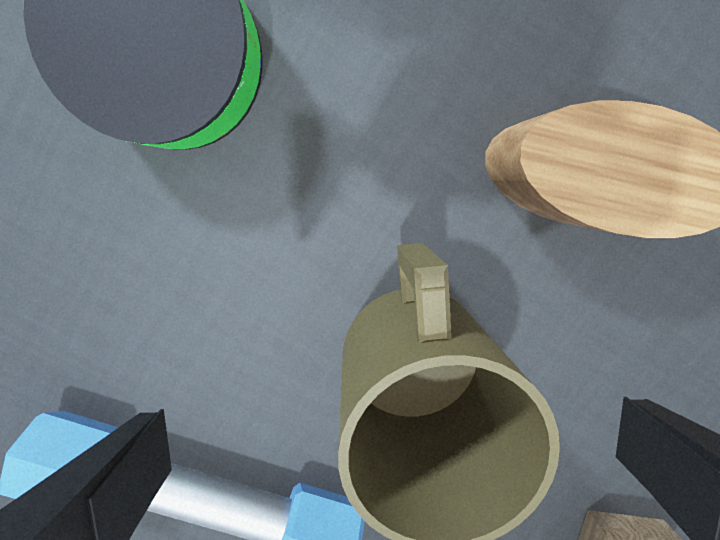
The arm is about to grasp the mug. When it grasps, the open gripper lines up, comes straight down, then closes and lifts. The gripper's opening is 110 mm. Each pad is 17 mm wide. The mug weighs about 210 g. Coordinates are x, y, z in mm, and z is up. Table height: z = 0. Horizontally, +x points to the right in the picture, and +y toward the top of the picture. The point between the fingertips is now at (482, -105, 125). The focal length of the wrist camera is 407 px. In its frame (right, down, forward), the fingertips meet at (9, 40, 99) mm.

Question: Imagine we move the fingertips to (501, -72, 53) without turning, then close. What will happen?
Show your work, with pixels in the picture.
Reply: Open fingertips: (286, 251) and (559, 246)
Their height above the table: 53 mm
Way in: clear.
The fingers overlap it by 23 mm from their tips.
Width at the pads: 11 mm
Once gripped, the pads press on it head-on.
Weight: about 210 g
Center of mass: (423, 376), 59 mm horizontally from the middle of where it's gripped
The pads can hold that.
Answer: It's held firmly, and lifts cleanly.

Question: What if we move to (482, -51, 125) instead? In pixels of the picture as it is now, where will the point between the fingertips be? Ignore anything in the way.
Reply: (400, 210)
